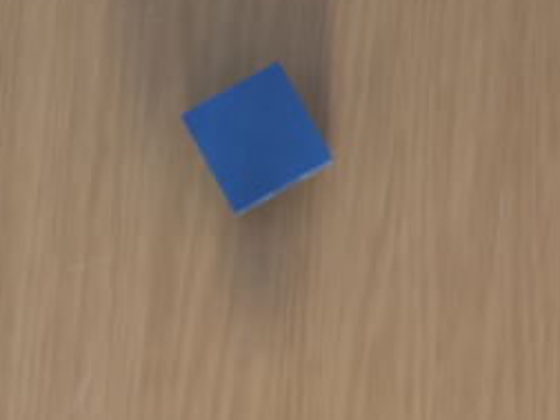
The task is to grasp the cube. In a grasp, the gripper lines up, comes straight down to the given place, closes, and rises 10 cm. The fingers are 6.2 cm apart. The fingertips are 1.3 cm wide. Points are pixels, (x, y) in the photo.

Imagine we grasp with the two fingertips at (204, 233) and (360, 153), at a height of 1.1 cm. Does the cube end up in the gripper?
Yes
